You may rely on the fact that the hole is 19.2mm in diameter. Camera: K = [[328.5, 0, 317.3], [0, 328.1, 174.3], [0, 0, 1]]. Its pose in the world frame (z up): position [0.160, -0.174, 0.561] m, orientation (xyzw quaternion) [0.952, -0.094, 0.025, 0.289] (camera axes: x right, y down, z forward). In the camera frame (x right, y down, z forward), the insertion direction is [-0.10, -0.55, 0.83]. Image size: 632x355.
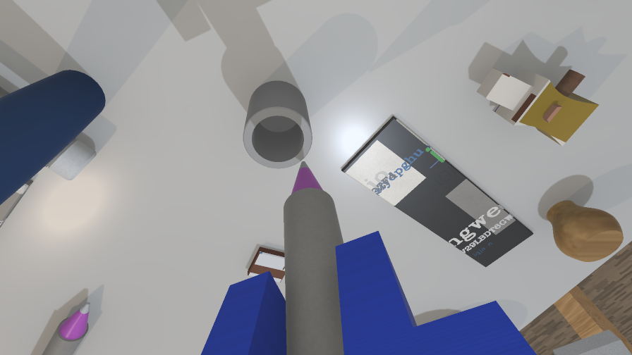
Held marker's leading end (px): [303, 162]
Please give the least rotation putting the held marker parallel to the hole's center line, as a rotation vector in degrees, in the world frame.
[0, 0, 0]
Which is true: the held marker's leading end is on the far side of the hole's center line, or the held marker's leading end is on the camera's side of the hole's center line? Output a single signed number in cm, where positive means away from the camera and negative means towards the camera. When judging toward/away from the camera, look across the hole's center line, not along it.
1.00
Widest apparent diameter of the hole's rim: 52 px
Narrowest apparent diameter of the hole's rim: 46 px
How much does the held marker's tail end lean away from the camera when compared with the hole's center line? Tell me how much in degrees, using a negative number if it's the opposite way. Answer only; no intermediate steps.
0
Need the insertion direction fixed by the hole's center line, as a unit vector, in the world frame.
[0.00, 0.00, -1.00]
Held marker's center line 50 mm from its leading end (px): [316, 261]
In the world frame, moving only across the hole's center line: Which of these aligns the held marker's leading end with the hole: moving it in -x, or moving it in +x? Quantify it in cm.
-x, 0.73 cm
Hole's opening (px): [278, 139]
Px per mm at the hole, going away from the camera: 2.4
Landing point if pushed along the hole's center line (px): [303, 161]
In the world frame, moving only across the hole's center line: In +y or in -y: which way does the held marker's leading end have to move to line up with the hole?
+y
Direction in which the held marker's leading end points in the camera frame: [-0.10, -0.54, 0.83]
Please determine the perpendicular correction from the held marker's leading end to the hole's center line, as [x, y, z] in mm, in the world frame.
[-7.3, 11.2, 0.0]
